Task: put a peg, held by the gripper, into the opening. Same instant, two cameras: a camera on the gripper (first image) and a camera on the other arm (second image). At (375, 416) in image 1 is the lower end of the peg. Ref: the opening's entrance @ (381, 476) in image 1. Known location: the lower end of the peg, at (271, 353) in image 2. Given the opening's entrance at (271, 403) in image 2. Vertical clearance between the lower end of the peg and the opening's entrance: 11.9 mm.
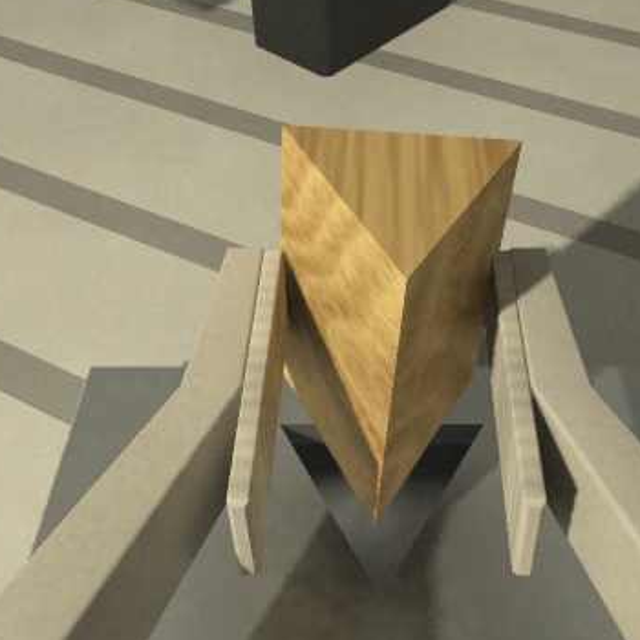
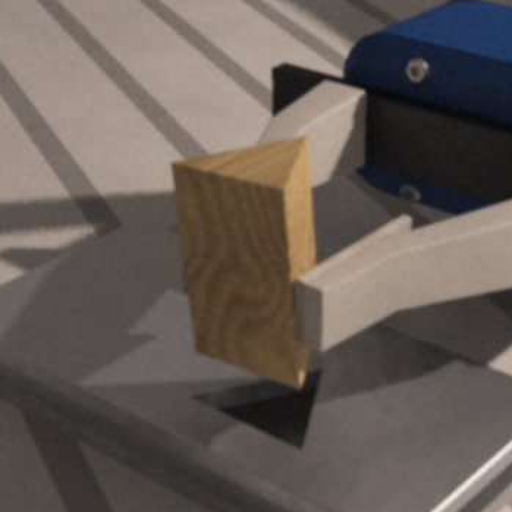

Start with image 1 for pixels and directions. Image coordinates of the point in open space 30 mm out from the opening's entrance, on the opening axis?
(380, 316)
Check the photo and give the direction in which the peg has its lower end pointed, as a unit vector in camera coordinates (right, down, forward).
[-0.08, 0.80, 0.60]
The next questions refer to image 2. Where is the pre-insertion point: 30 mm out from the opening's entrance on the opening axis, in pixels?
(269, 264)
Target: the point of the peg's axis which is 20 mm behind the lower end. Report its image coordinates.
(262, 255)
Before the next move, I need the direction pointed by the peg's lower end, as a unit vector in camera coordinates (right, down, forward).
[0.07, 0.85, 0.52]
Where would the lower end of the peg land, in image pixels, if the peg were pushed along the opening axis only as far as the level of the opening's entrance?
(272, 405)
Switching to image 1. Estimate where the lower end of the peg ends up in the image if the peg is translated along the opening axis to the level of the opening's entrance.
(376, 473)
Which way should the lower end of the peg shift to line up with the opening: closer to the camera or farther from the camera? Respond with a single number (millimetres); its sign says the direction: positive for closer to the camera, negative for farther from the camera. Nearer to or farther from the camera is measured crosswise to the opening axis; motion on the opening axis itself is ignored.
0.4
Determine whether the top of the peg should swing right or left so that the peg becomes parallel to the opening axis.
Left
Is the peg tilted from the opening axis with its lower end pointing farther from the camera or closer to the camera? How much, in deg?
0°
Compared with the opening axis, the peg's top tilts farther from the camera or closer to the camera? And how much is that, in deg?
0°
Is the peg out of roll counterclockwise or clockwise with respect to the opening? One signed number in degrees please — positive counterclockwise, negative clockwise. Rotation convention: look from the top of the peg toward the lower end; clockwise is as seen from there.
0
